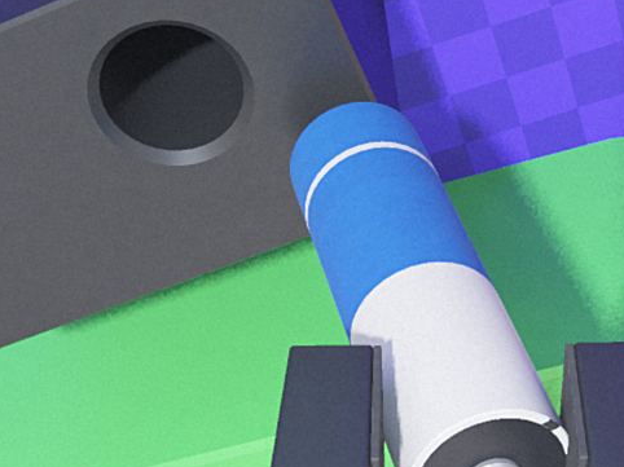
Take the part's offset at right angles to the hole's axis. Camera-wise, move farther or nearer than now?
Nearer

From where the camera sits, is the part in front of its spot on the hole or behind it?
behind

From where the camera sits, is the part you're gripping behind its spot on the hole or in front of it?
Behind

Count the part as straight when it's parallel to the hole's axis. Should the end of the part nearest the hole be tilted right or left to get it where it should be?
right

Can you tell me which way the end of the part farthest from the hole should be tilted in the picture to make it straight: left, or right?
Left

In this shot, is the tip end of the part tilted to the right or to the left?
It's tilted to the left.

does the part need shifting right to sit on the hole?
no

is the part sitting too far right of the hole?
yes

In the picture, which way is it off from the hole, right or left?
right

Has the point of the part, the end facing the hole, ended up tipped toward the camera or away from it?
Away from it
